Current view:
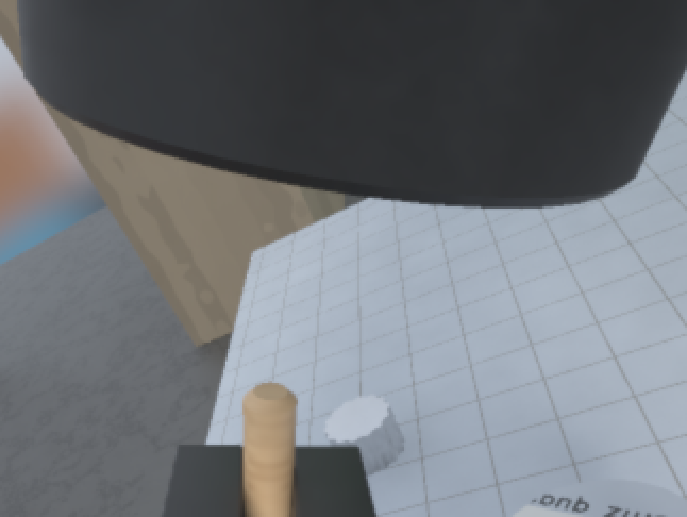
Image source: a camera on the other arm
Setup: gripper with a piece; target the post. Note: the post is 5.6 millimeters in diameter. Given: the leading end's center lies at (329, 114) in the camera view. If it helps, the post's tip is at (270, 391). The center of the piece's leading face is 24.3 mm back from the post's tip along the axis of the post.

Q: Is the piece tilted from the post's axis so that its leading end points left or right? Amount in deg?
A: left, 7 degrees
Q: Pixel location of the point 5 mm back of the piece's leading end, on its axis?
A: (343, 35)
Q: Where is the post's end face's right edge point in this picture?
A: (287, 391)
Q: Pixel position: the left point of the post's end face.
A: (253, 390)
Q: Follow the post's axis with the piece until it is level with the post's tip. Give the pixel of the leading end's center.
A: (310, 391)
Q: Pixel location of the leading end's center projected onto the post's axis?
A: (276, 114)
